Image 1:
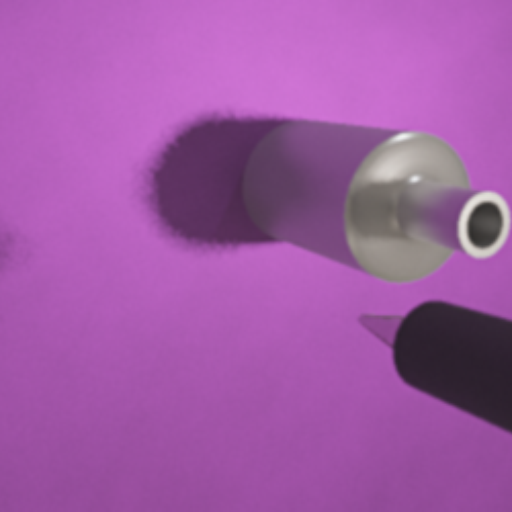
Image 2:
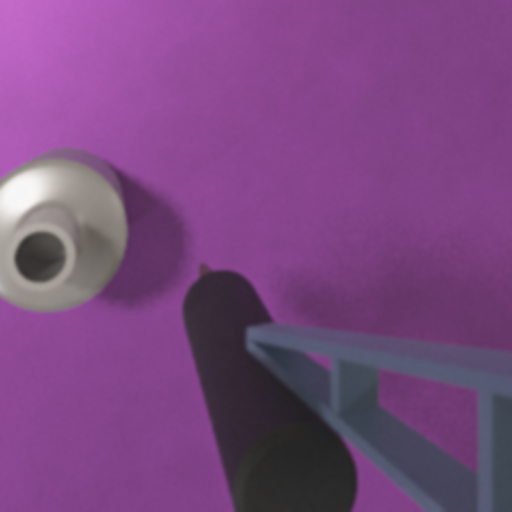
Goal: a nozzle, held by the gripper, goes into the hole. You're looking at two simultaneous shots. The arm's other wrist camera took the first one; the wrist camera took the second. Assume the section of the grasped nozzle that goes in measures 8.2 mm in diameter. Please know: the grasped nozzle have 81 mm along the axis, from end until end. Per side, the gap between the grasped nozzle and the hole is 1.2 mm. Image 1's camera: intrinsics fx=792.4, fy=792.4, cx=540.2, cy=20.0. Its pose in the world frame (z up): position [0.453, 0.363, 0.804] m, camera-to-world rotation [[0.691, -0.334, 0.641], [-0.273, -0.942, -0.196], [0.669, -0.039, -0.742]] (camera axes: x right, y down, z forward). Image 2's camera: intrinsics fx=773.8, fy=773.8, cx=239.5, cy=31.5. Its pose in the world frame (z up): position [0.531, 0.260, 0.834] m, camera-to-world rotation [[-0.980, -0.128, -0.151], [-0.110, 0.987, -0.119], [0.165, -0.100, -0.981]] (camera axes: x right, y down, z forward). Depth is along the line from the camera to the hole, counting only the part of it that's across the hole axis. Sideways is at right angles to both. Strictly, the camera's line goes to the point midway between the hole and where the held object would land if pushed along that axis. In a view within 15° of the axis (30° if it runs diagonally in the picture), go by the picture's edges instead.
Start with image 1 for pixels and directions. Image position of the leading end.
(361, 318)
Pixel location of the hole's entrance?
(485, 224)
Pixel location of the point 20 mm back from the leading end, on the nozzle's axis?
(414, 338)
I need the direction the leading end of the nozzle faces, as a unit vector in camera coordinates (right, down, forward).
[-0.63, 0.13, 0.77]
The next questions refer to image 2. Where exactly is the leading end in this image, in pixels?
(203, 266)
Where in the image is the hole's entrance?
(40, 256)
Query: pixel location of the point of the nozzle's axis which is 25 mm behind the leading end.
(220, 308)
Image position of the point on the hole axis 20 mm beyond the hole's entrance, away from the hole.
(30, 277)
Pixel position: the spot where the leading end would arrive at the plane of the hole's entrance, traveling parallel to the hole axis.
(202, 265)
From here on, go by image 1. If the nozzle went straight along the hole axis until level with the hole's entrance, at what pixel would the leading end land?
(357, 317)
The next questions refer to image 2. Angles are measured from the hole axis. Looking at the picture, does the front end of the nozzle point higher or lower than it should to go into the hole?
higher
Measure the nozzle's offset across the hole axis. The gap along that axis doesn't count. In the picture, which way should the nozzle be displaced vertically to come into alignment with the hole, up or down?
Up
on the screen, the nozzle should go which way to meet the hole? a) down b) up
b
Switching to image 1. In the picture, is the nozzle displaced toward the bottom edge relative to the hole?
Yes
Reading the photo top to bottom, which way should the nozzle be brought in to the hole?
Toward the top
